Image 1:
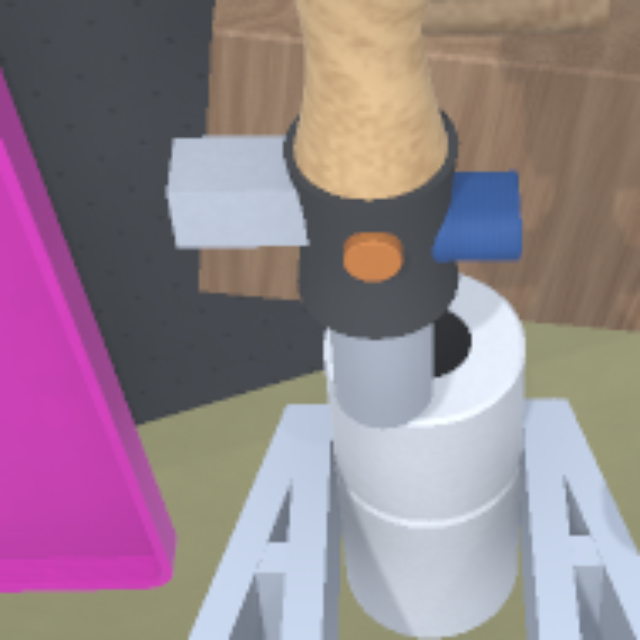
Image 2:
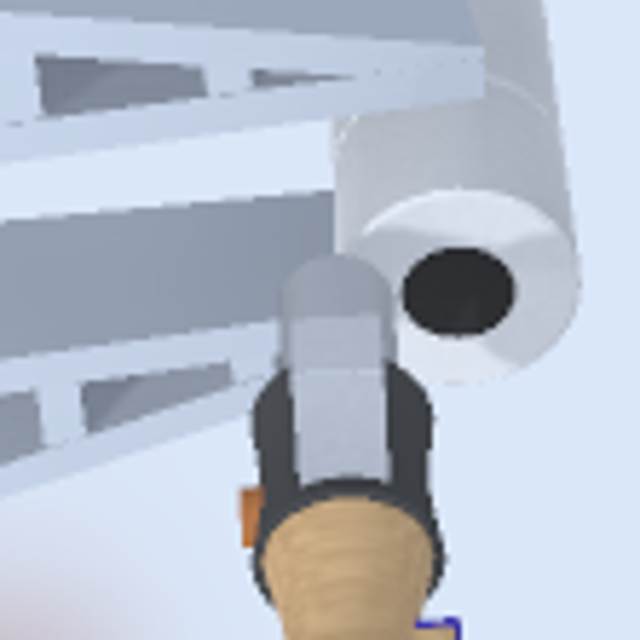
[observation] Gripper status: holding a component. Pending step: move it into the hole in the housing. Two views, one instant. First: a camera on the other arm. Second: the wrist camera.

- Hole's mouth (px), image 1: [424, 341]
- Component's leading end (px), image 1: [384, 391]
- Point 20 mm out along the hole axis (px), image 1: [418, 171]
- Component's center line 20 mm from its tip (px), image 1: [374, 212]
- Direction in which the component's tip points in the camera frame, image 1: [0.02, 0.67, 0.74]
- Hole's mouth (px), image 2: [458, 293]
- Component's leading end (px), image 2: [336, 298]
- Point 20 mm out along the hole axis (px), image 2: [473, 481]
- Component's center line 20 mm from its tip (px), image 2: [345, 493]
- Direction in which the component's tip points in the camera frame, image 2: [-0.02, -0.65, 0.76]
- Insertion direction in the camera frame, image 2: [-0.01, -0.65, 0.76]
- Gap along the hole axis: 4.2 mm
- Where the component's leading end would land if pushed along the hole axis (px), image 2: [335, 262]
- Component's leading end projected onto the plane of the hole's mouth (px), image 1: [386, 423]
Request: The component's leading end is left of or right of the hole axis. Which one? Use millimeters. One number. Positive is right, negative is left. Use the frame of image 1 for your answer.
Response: -3.4
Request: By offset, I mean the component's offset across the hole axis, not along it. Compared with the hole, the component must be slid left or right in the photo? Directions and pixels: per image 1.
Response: Right
